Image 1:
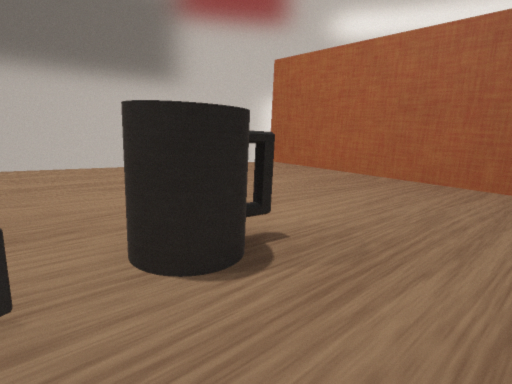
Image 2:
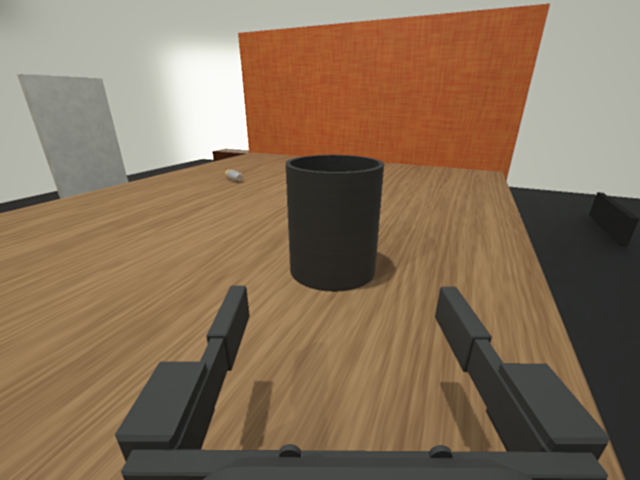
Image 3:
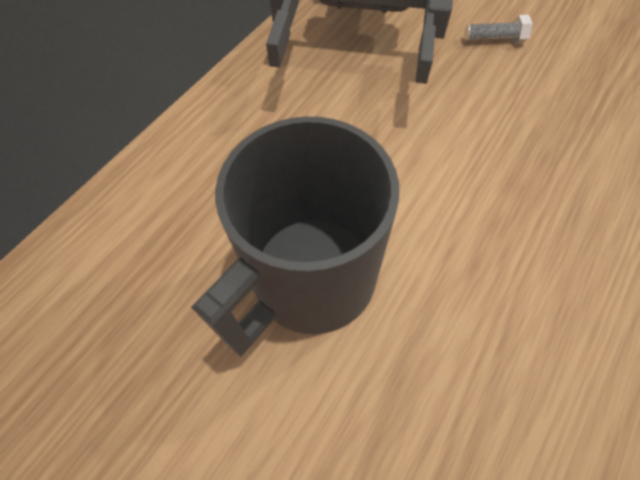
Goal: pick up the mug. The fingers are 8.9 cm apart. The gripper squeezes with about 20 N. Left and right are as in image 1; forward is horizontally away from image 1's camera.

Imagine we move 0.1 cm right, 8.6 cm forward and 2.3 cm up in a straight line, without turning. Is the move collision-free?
Yes.
